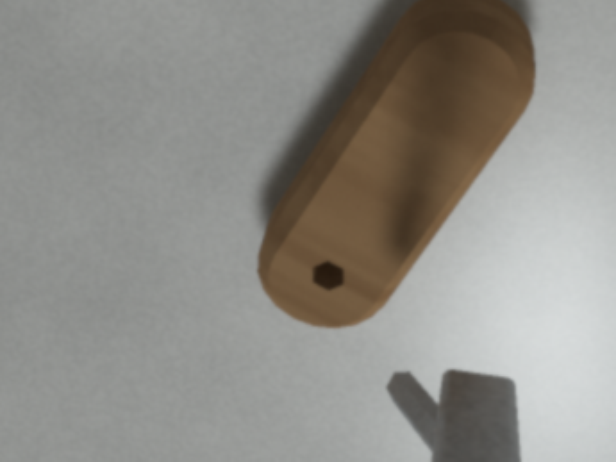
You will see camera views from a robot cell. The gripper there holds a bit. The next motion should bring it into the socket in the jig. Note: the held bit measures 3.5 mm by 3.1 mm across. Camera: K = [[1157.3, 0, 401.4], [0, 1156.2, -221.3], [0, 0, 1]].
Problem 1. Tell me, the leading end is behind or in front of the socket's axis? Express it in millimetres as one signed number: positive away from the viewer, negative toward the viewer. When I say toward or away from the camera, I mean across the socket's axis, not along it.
4.5

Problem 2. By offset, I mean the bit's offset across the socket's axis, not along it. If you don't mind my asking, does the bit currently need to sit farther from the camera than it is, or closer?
closer

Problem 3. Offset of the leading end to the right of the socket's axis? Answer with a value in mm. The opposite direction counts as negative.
10.2

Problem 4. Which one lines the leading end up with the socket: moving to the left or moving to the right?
left

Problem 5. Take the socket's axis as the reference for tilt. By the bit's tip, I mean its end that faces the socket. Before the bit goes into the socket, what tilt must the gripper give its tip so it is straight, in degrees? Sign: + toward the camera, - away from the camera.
+30°

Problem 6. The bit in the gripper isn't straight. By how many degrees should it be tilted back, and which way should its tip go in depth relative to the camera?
30°, tip toward the camera

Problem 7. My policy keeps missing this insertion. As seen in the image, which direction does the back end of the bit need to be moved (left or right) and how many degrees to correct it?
Left, 16 degrees

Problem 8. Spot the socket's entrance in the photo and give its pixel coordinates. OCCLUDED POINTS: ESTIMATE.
(328, 275)

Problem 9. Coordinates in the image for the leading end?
(400, 385)

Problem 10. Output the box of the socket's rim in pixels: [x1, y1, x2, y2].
[312, 261, 344, 290]

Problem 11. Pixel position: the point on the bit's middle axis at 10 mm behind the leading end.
(427, 418)

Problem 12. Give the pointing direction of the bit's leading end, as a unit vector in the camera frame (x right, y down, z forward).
[-0.27, 0.16, 0.95]

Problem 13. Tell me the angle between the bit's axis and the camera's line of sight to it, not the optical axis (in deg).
24°

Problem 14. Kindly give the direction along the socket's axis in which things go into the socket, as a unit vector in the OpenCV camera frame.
[0.09, -0.29, 0.95]

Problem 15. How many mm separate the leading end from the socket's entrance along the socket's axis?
9.7 mm

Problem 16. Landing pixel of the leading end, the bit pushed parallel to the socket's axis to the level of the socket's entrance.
(408, 321)
